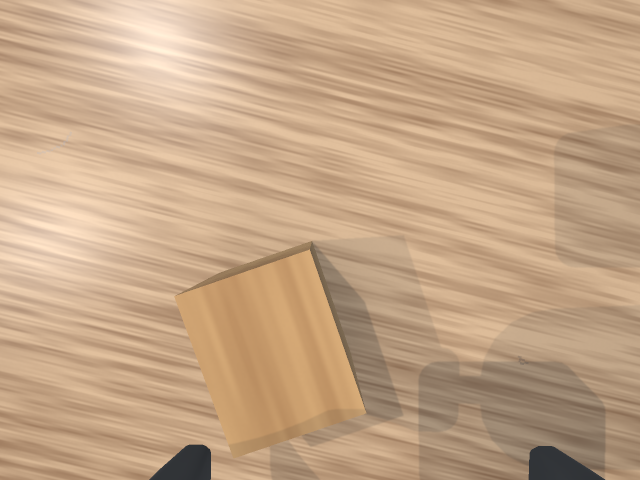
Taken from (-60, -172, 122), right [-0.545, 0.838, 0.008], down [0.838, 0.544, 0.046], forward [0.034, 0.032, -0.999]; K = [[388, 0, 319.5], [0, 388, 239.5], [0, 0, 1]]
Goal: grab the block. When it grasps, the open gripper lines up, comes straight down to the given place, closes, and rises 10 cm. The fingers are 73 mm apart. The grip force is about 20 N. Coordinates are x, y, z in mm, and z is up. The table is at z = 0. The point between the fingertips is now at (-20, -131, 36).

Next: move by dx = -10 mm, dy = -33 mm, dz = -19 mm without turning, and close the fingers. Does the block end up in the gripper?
Yes

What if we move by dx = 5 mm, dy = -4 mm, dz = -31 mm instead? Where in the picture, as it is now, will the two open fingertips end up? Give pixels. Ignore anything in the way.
(220, 408) and (456, 410)

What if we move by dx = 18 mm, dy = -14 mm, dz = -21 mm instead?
(154, 445) and (411, 446)
